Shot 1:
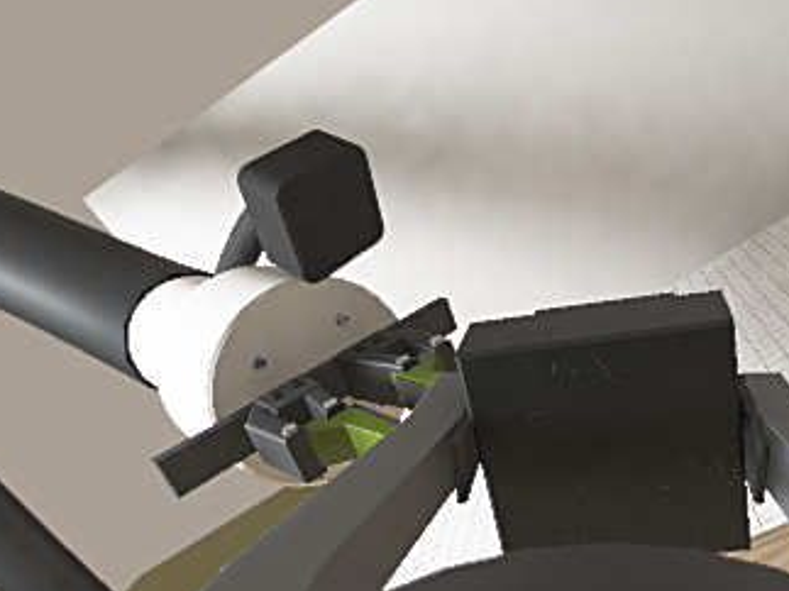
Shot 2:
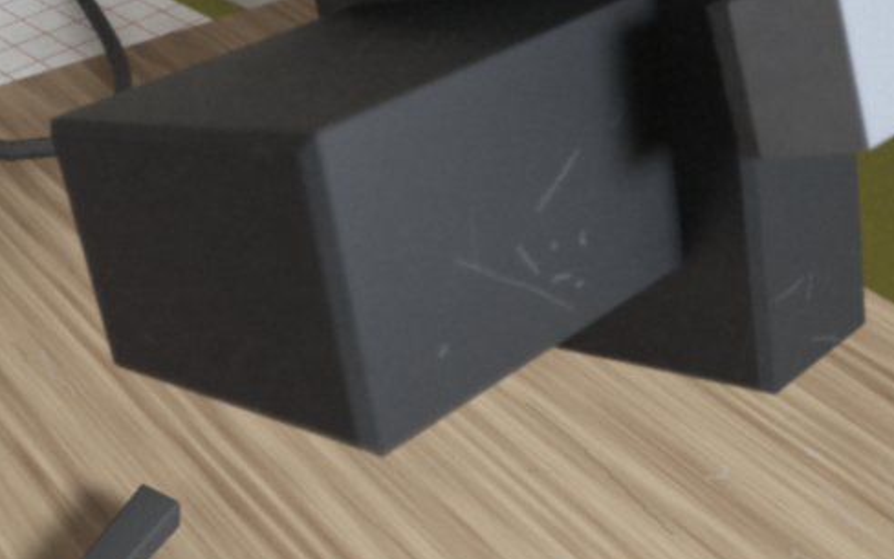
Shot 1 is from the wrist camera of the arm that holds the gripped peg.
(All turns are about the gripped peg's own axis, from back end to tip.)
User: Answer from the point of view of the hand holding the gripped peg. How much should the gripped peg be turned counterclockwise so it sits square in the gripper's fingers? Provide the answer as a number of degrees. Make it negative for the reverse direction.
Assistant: -8
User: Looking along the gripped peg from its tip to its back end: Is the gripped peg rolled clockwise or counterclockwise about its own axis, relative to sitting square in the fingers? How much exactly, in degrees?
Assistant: 8° clockwise
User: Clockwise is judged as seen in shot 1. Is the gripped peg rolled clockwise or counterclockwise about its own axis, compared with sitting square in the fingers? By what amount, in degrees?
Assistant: 8° counterclockwise
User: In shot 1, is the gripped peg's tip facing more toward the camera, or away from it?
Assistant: away
